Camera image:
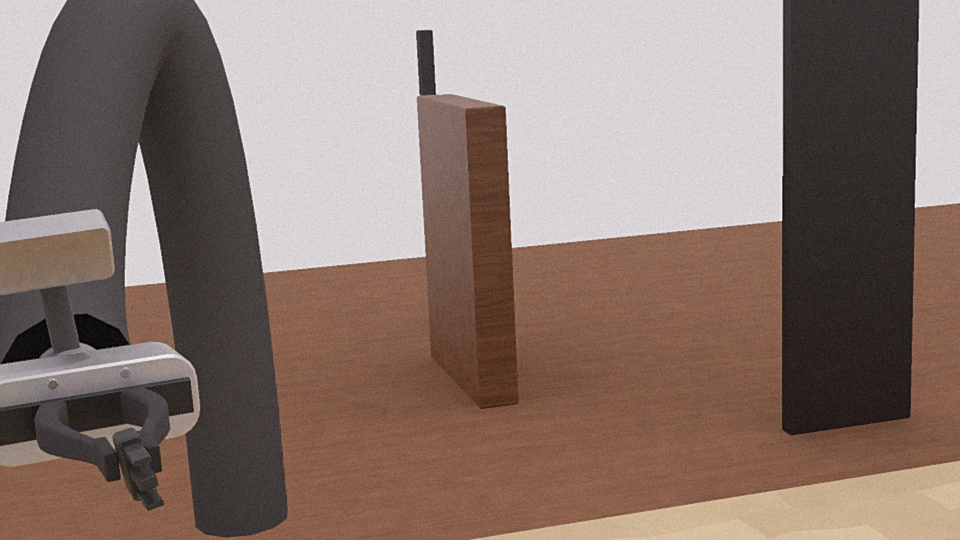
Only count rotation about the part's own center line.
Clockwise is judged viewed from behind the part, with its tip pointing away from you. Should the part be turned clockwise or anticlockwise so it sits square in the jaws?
Anticlockwise
